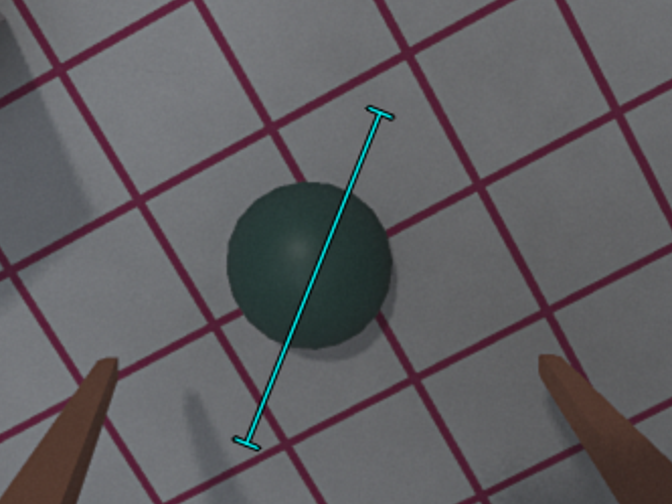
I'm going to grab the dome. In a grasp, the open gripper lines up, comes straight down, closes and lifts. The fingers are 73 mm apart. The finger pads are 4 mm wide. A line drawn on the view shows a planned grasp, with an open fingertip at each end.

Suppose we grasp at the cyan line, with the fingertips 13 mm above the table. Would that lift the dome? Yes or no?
No
